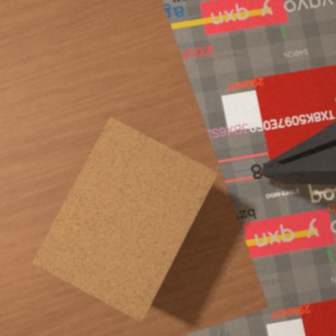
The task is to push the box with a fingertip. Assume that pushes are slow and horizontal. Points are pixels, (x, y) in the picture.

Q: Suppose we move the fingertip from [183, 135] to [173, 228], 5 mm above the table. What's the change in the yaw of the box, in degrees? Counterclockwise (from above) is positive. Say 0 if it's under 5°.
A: -34
